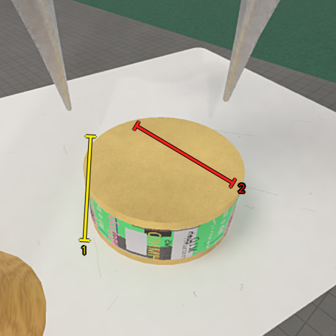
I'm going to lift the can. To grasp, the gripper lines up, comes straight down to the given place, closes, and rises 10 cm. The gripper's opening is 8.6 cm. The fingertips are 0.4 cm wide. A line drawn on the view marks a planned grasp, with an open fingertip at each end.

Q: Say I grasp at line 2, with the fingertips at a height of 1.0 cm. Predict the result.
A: A finger catches its edge, and pushes it aside.
